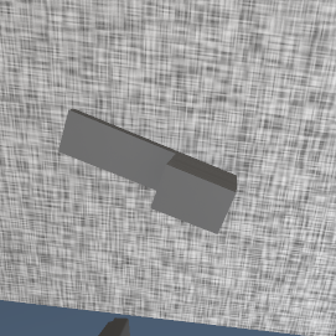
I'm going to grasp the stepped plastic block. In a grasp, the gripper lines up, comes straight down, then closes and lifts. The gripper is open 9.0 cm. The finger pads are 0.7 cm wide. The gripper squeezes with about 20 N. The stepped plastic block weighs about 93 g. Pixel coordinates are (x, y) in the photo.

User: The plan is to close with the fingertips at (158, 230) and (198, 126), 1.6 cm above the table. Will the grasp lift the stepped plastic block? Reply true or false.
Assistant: true
